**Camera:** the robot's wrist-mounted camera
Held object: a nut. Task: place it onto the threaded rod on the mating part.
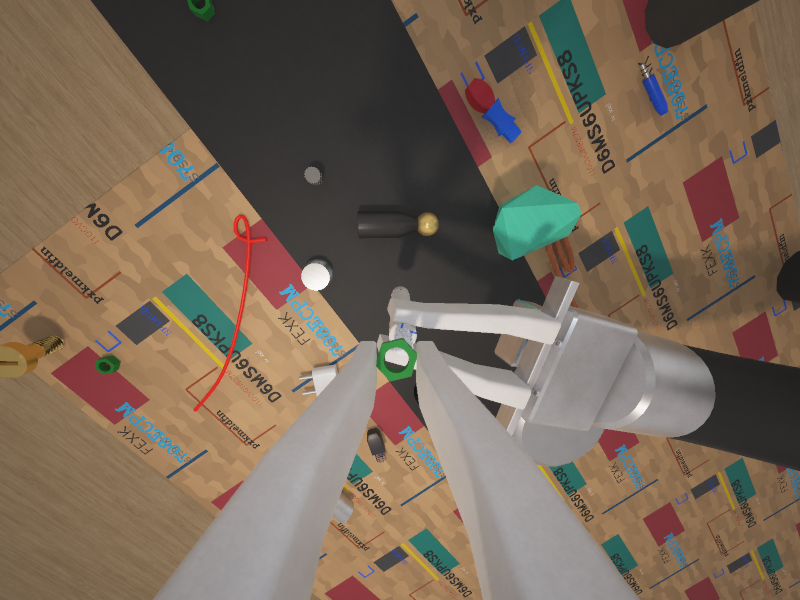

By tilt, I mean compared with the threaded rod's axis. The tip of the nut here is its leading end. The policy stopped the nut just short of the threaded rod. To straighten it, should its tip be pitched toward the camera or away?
Its tip should be pitched toward the camera.

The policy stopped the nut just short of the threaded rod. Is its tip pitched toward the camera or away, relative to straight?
Its tip is pitched away from the camera.

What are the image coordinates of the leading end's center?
(396, 357)

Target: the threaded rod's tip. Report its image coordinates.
(403, 347)

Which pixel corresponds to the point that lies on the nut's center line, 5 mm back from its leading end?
(396, 359)

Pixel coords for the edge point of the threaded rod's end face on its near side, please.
(403, 338)

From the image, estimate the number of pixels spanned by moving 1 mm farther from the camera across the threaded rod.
1.9

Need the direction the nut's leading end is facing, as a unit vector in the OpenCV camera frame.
[0.02, 0.05, 1.00]

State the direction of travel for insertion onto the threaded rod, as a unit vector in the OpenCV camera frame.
[-0.01, -0.23, 0.97]

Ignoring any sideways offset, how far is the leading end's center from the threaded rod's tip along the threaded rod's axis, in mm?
11.6 mm

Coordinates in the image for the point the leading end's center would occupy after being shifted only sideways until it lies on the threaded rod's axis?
(404, 357)

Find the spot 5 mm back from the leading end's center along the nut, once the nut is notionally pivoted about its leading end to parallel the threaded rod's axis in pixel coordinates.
(396, 362)

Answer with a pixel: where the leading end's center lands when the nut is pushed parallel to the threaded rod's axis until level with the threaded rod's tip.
(396, 347)
